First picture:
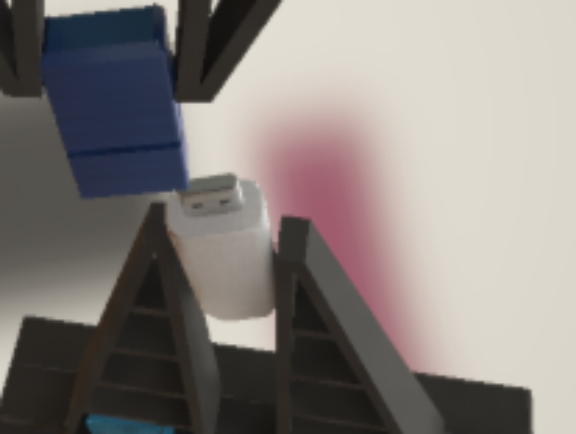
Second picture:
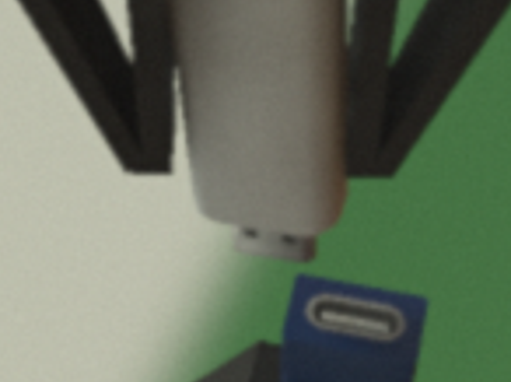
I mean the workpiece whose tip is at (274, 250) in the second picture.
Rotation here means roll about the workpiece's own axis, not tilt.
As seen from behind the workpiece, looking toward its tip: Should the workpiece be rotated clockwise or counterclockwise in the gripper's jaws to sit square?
Counterclockwise
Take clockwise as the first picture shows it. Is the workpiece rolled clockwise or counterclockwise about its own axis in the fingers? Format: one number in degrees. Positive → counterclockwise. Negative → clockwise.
14
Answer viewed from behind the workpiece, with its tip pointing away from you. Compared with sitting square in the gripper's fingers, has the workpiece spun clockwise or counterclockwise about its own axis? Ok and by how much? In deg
Clockwise, 14°
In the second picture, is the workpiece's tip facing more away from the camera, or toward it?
Away
